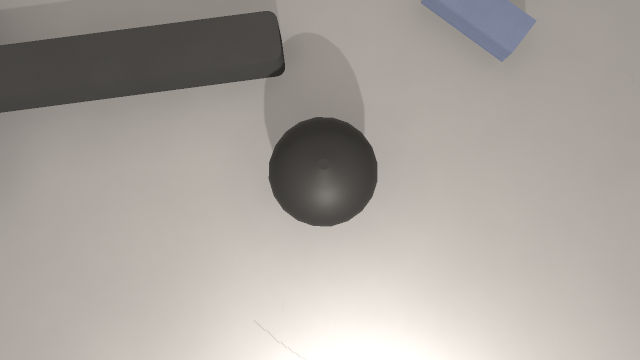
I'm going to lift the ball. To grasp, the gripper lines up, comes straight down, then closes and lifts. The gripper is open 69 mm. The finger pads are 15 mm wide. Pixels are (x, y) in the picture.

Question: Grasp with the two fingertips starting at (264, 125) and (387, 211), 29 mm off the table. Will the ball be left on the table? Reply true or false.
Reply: false
